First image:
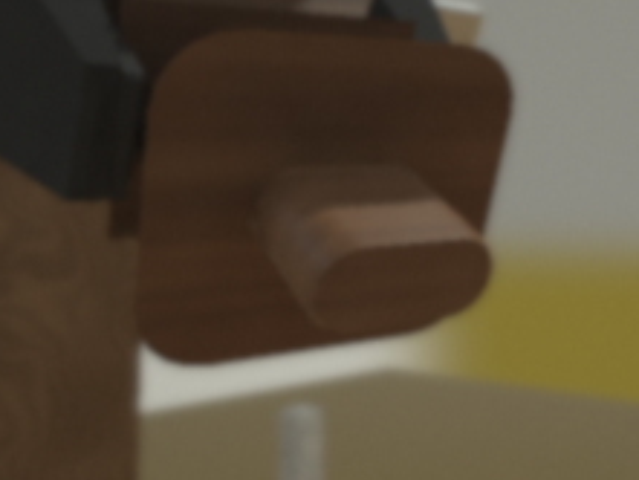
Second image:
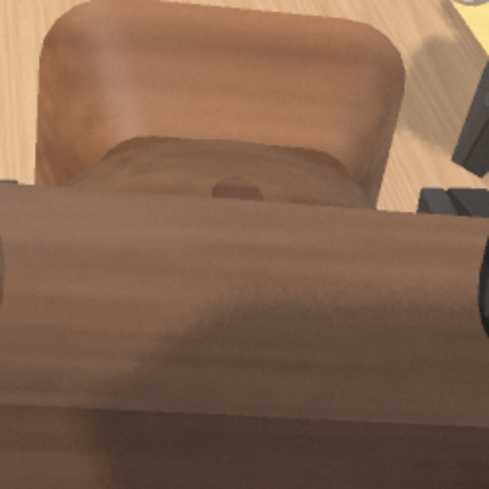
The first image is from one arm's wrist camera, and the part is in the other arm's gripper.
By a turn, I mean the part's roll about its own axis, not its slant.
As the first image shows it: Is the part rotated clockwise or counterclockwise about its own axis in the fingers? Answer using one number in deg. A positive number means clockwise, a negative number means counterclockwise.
-4
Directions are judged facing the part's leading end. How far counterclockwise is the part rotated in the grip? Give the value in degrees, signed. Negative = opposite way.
4
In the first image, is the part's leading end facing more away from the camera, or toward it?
toward
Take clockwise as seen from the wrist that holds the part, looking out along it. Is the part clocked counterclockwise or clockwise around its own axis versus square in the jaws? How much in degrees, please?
4 degrees clockwise
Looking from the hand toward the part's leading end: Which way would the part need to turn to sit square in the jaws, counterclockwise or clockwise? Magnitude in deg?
4 degrees counterclockwise
